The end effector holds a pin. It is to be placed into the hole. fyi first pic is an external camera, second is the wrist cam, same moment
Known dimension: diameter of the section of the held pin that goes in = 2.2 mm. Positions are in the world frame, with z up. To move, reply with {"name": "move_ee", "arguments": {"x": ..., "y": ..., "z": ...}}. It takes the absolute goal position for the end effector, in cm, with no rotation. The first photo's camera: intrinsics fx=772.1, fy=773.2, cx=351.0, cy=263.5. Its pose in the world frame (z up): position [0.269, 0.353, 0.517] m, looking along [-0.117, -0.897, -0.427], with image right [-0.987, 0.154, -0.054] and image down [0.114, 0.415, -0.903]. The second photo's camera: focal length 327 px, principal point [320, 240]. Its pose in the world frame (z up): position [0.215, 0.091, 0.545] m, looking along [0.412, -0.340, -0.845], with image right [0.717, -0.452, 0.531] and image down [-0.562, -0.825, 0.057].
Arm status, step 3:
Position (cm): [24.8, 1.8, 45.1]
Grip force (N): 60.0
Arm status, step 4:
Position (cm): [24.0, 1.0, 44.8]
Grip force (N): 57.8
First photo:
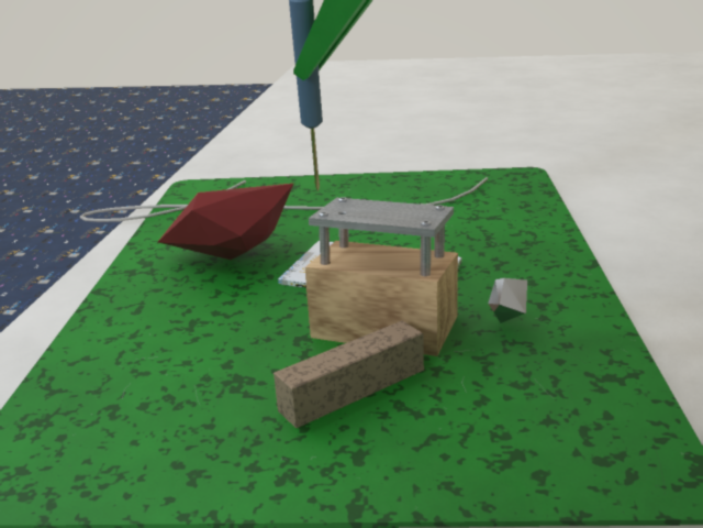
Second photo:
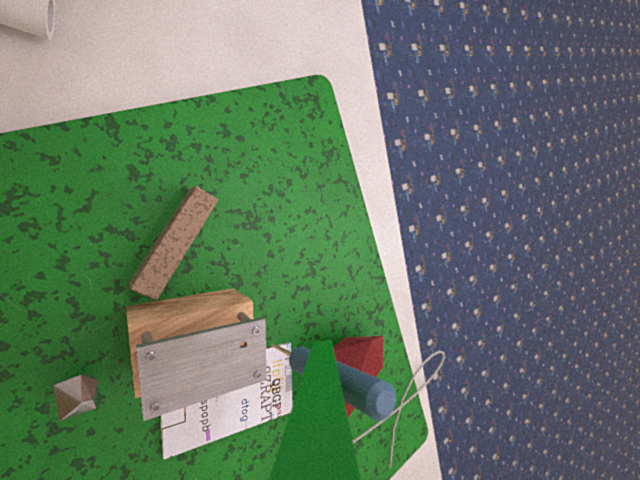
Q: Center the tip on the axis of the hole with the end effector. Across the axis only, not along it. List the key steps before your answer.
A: Now at [24.0, 1.0, 44.8]
Move by [-1.1, 0.4, 0.0]
x: 24.0 - 1.1 = 22.9
y: 1.0 + 0.4 = 1.4
z: 44.8 + 0.0 = 44.8
Final answer: {"name": "move_ee", "arguments": {"x": 22.9, "y": 1.4, "z": 44.8}}

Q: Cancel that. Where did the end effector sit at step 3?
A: [24.8, 1.8, 45.1]

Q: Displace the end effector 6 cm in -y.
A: {"name": "move_ee", "arguments": {"x": 24.0, "y": -5.0, "z": 44.8}}
